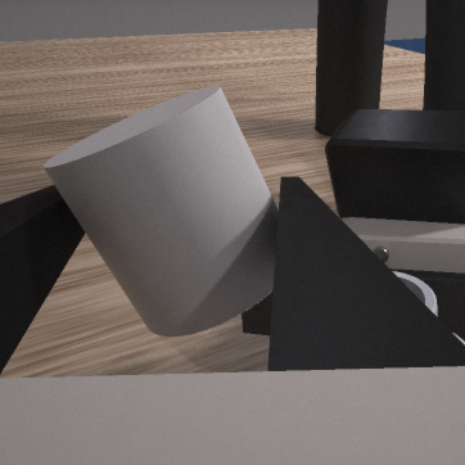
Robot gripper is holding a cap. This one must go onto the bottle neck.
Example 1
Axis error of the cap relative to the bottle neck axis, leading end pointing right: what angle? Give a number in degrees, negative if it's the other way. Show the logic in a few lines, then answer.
Leading end at (222,282)
20 mm back along its center line: (155,161)
If it were straight, that would be at (192,152)
The difference has a component of 39.1 px left
At about 7.73 px/mm, that's 39.1 / 7.73 = 5.1 mm
Its tail end leans asin(5.1 / 20) = 15° that way, so its leading end points right
Answer: +15
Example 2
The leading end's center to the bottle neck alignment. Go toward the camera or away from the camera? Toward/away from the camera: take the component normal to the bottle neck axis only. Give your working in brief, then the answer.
Leading end at (222,282), bottle neck at (374,300)
Gap along the axis ≈ 4.3 mm
Pushed straight on, it lands at (228,306)
Its miss has a component of 20.7 px away from the camera
Scale that way ≈ 3.72 px/mm
Offset = 20.7 / 3.72 = 5.6 mm
Answer: toward
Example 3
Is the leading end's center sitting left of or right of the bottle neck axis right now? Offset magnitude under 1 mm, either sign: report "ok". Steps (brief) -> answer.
Leading end at (222,282), bottle neck at (374,300)
Gap along the axis ≈ 4.3 mm
Pushed straight on, it lands at (228,306)
Its miss has a component of 145.0 px left
Scale that way ≈ 6.8 px/mm
Offset = 145.0 / 6.8 = 21.3 mm
Answer: left
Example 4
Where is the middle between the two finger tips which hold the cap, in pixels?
(193,187)
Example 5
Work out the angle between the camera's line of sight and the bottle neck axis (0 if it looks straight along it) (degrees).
56°
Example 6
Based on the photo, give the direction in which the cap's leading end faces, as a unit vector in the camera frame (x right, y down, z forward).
[0.36, 0.85, 0.39]
